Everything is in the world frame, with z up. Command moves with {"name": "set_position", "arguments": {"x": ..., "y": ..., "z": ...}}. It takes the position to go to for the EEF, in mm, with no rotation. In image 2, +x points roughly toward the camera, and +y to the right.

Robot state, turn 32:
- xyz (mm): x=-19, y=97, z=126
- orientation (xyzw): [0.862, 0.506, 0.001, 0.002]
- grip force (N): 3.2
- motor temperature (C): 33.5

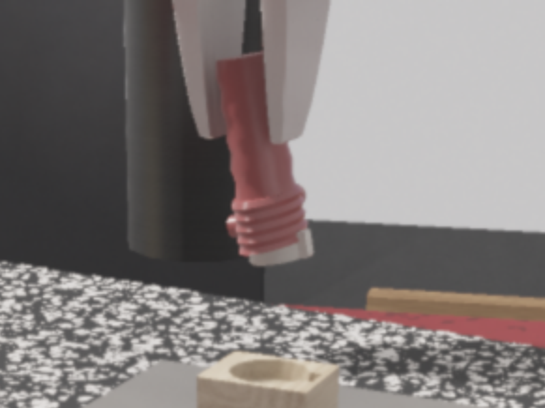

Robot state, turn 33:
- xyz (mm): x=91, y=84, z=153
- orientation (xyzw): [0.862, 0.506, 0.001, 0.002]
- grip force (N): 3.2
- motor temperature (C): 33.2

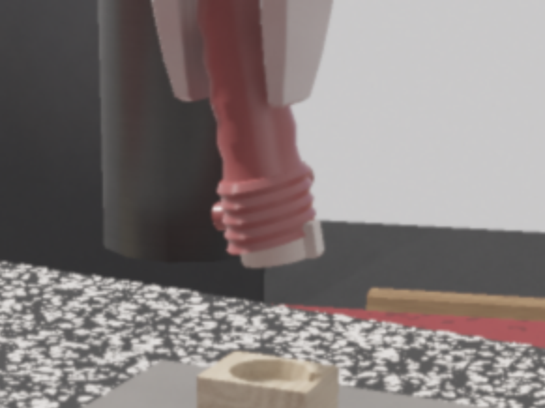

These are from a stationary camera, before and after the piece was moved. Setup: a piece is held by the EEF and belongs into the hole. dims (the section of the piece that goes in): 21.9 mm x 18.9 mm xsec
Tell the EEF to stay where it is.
{"name": "set_position", "arguments": {"x": 91, "y": 84, "z": 153}}

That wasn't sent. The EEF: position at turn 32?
x=-19, y=97, z=126
